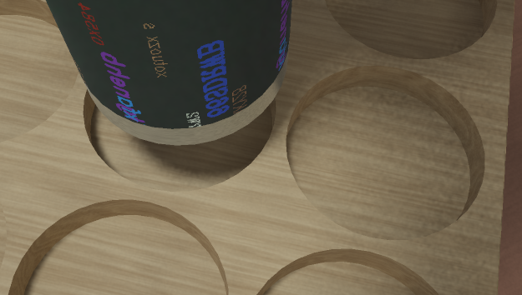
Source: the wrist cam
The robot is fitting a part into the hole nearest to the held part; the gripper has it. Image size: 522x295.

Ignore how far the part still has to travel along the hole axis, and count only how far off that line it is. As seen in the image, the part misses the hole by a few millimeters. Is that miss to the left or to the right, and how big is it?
To the right, 3 mm

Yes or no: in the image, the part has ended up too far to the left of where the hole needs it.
No

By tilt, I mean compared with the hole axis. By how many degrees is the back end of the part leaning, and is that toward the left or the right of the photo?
4°, toward the left.

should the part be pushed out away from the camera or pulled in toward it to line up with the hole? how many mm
pulled in toward the camera, 3 mm
